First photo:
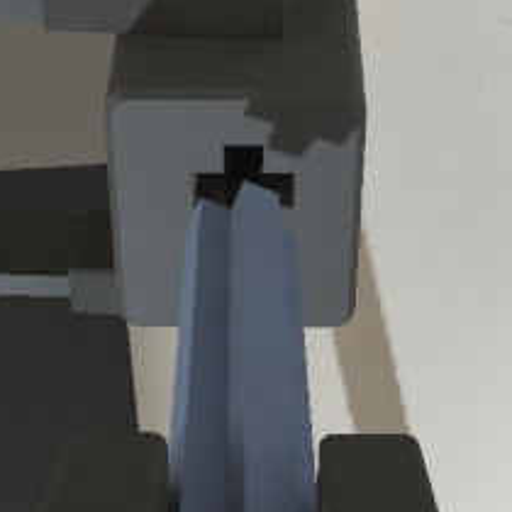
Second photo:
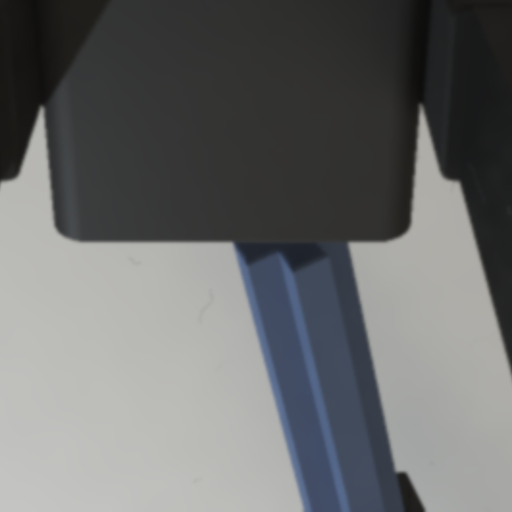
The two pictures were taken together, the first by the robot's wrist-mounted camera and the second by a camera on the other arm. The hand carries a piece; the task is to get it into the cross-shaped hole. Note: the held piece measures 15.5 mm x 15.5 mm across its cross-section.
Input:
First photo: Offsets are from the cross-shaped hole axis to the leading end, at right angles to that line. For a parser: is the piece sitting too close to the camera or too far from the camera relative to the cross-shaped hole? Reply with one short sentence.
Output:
It is too close to the camera.
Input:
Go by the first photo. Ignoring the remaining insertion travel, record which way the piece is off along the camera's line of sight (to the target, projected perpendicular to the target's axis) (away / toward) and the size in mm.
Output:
Toward, 2.3 mm
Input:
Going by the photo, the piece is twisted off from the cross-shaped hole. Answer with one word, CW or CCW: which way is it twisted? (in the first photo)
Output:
CW
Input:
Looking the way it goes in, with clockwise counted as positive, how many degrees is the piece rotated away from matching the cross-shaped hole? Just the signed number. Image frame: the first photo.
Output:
+22.6
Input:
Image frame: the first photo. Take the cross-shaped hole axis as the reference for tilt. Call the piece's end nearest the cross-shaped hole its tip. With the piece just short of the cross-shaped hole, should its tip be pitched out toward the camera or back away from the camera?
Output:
Out toward the camera
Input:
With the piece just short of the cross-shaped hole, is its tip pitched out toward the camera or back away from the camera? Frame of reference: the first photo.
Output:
Back away from the camera
